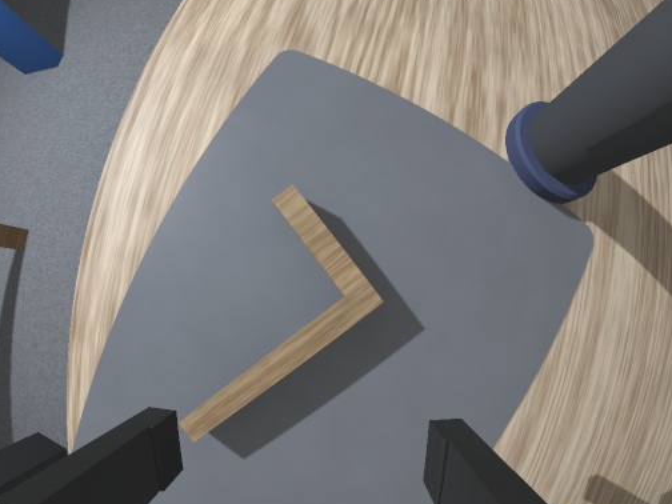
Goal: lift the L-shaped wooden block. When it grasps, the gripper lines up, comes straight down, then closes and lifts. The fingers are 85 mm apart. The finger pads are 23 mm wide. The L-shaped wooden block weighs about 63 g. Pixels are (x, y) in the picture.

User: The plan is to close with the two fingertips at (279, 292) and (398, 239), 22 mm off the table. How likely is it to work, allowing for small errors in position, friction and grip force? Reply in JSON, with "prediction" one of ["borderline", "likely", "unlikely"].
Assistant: {"prediction": "borderline"}
